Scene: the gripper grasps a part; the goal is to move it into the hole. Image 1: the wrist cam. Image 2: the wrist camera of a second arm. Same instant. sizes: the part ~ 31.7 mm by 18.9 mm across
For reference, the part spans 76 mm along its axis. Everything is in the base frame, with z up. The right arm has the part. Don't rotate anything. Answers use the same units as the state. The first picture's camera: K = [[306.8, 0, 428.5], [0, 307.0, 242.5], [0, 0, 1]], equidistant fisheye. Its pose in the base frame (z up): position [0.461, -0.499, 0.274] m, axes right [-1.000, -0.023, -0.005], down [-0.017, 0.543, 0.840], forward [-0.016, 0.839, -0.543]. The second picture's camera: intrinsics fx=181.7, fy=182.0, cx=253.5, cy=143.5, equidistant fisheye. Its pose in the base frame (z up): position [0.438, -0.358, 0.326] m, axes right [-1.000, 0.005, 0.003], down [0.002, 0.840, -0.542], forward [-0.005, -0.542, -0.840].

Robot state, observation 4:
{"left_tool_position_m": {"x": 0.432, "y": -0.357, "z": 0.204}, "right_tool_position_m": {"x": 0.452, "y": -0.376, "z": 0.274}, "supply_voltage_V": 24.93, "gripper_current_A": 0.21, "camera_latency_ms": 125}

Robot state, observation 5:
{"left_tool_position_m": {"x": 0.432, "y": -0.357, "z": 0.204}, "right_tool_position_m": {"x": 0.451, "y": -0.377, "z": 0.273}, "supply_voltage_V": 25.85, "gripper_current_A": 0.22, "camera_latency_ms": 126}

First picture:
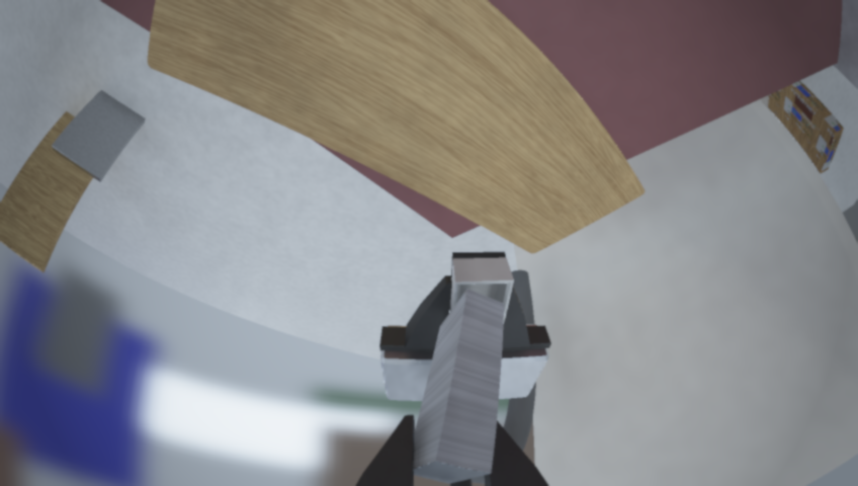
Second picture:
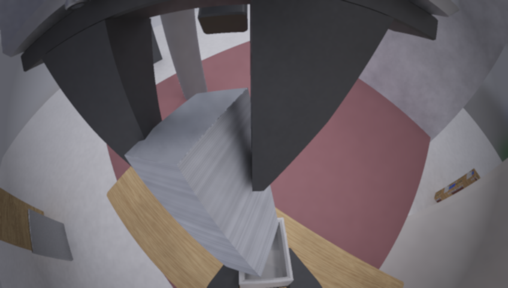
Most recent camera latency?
126 ms
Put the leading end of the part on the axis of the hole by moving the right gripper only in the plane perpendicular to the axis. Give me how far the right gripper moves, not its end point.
{"x": -0.006, "y": 0.001, "z": 0.000}
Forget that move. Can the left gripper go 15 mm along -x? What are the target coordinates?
{"x": 0.417, "y": -0.357, "z": 0.204}
